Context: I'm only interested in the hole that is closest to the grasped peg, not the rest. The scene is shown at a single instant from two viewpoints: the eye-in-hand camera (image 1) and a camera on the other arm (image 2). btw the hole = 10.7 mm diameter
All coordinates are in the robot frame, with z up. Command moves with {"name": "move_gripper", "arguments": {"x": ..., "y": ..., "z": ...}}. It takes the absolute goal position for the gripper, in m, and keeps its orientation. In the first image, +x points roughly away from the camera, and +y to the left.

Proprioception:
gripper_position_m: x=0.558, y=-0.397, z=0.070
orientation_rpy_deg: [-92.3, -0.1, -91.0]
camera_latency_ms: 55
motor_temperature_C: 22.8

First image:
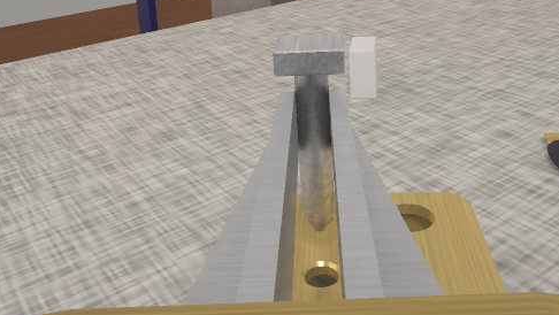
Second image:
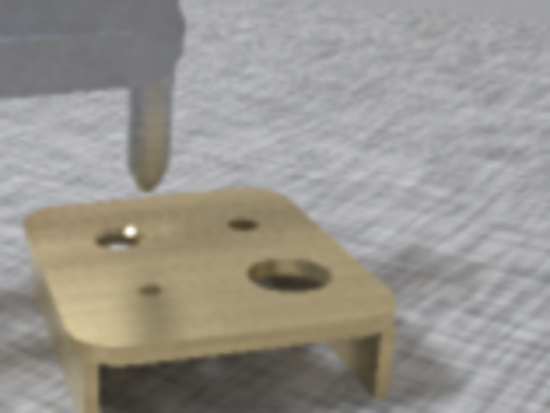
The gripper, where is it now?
x=0.558, y=-0.397, z=0.070

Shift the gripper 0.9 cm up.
{"name": "move_gripper", "arguments": {"x": 0.558, "y": -0.397, "z": 0.079}}
